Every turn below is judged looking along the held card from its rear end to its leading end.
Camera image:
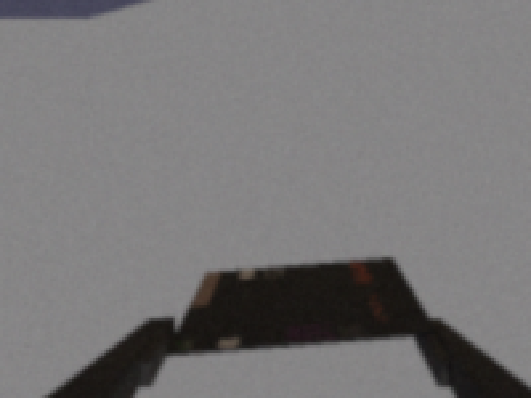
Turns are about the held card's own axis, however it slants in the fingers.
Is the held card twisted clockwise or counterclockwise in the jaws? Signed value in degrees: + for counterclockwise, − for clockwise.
5
